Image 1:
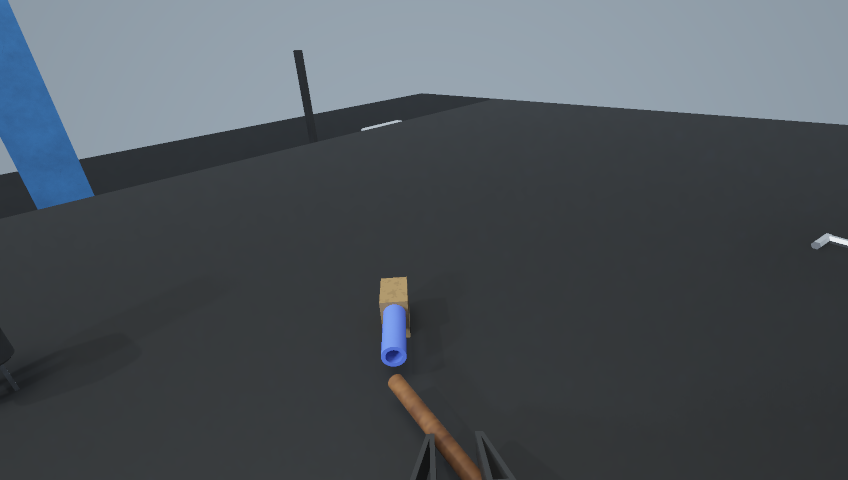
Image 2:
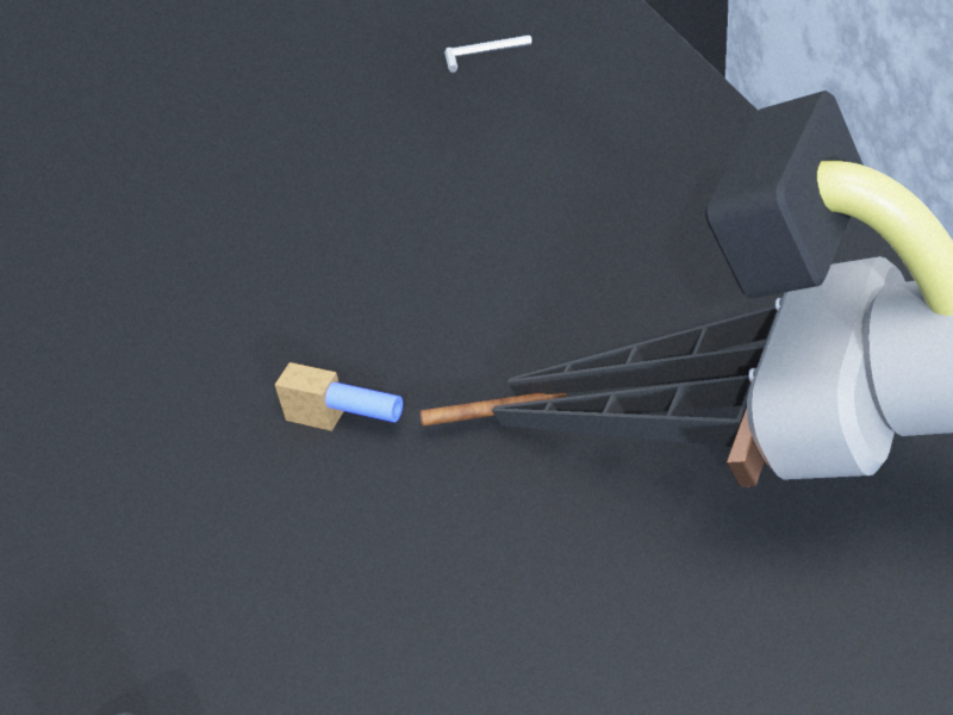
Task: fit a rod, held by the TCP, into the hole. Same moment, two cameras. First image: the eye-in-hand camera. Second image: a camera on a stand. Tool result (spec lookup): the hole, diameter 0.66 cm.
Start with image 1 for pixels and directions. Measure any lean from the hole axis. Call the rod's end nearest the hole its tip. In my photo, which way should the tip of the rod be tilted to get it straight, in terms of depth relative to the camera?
Away from the camera
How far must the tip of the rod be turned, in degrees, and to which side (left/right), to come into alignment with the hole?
32.0 degrees, right
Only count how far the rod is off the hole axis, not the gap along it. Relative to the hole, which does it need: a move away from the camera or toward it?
toward
